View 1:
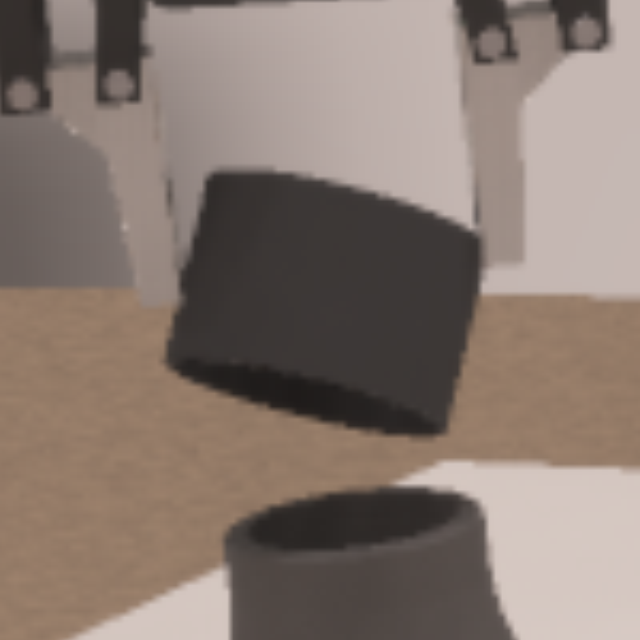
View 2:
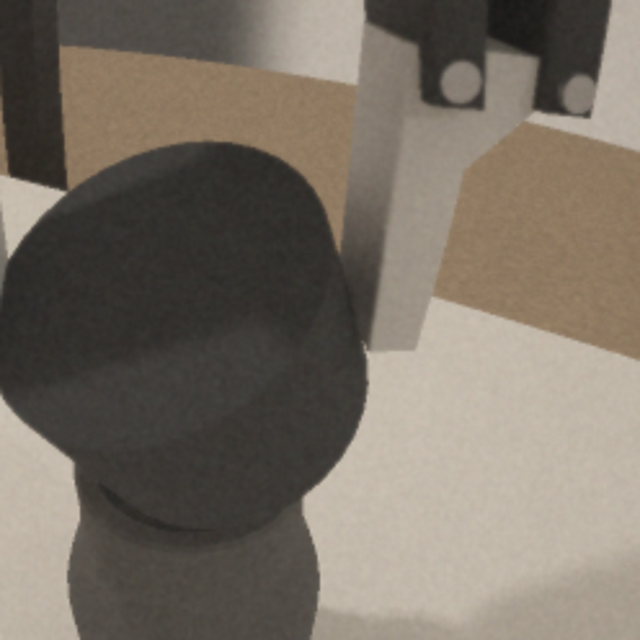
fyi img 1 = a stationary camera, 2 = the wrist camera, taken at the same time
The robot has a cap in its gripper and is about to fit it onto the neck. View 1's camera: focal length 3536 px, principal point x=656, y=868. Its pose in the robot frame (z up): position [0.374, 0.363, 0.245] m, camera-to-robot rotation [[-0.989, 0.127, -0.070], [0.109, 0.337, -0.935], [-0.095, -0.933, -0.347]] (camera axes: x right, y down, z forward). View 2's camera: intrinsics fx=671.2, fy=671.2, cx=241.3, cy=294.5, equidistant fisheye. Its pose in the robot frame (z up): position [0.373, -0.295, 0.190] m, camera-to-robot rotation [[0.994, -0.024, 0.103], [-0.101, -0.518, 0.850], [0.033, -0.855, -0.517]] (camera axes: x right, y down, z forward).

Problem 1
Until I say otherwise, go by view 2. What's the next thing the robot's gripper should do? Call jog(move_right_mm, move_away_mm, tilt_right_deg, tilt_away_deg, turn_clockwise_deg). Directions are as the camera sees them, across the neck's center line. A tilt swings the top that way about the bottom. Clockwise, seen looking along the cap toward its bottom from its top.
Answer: jog(-5.4, 4.2, 19, 22, 0)
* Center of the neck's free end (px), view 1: x=352, y=520
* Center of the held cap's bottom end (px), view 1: x=305, y=398
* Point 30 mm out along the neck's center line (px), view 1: x=329, y=341
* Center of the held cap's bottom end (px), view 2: x=221, y=387
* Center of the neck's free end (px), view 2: x=190, y=457
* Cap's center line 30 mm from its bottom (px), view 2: x=147, y=277
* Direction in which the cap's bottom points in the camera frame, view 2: [0.29, 0.57, 0.77]
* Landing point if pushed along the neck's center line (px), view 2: x=219, y=473
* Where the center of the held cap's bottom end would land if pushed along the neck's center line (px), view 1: x=321, y=517
